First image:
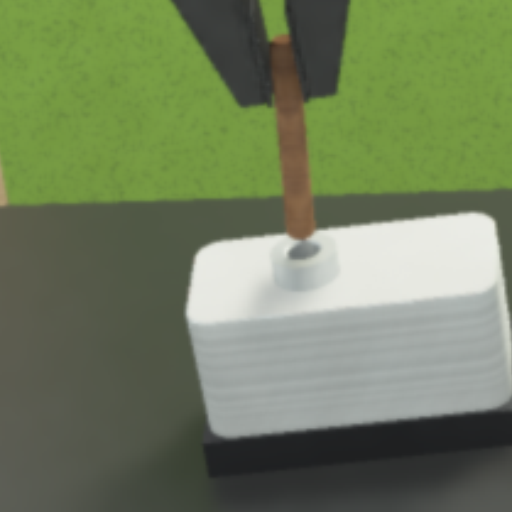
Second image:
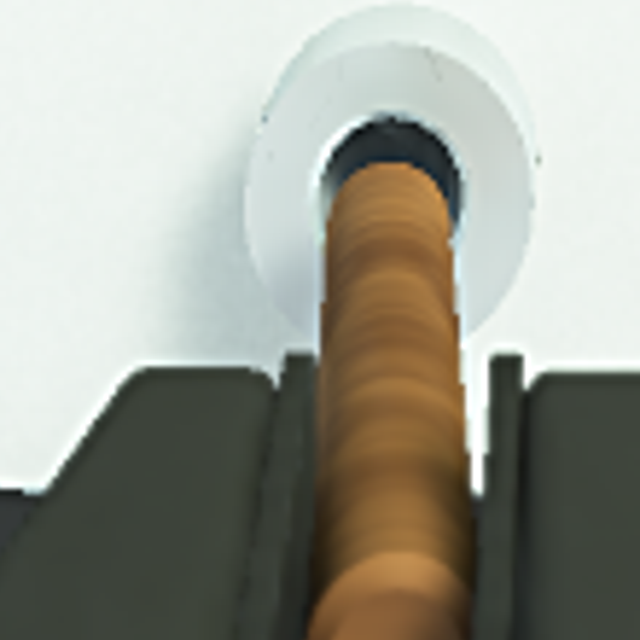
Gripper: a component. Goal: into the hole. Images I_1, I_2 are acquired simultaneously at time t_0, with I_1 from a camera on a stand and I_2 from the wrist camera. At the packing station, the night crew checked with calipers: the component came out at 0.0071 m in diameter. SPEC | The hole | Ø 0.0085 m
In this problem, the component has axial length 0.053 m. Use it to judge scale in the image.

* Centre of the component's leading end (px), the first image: (301, 235)
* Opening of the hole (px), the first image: (302, 249)
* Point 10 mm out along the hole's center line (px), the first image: (296, 215)
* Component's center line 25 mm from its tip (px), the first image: (292, 144)
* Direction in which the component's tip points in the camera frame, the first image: [0.06, 0.91, 0.41]
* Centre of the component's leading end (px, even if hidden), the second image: (387, 227)
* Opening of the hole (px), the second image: (389, 201)
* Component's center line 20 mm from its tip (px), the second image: (390, 356)
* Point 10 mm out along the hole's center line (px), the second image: (376, 272)
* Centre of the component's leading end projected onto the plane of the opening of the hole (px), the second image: (392, 200)
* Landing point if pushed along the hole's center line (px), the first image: (303, 249)
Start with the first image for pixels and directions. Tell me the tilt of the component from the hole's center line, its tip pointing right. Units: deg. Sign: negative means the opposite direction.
-4.8
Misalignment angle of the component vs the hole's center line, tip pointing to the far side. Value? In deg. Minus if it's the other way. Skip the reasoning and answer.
-3.3
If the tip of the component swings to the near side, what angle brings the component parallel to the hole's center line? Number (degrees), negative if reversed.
-3.3
